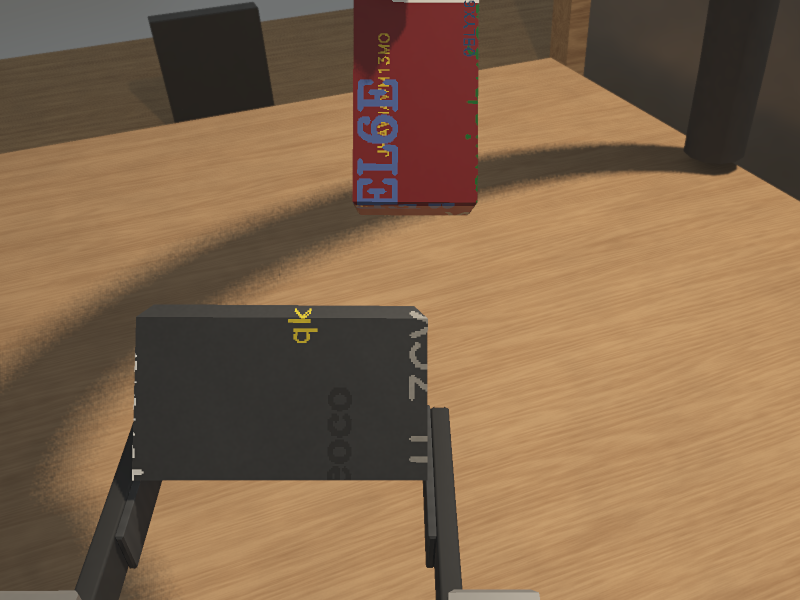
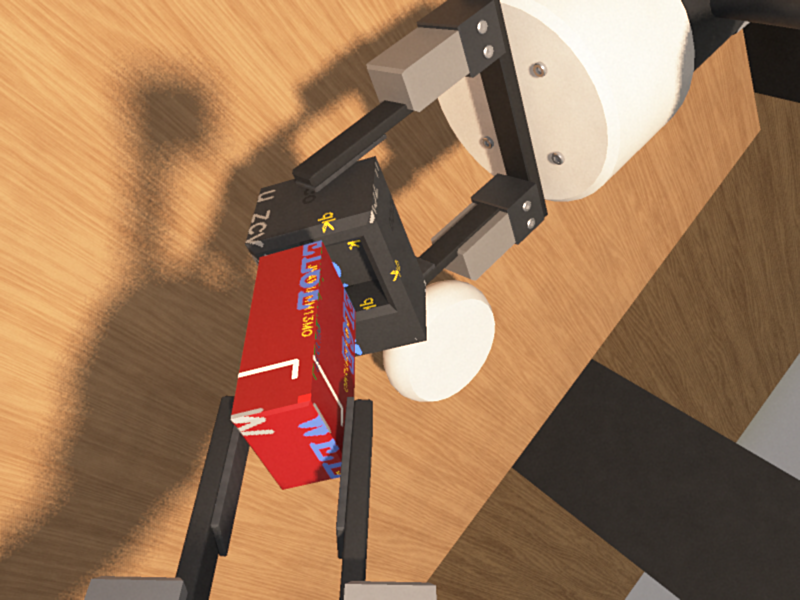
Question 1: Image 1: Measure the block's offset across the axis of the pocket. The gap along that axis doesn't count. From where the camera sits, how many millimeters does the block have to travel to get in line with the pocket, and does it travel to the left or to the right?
17.8 mm, to the left

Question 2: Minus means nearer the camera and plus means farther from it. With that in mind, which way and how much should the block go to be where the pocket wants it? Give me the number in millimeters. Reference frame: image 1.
-0.7 mm

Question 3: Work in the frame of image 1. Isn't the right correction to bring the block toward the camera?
Yes

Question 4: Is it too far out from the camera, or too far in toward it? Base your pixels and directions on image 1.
Too far out from the camera, 0.7 mm.

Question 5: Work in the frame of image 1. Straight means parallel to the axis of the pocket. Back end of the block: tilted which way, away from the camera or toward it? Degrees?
Toward the camera, 3°
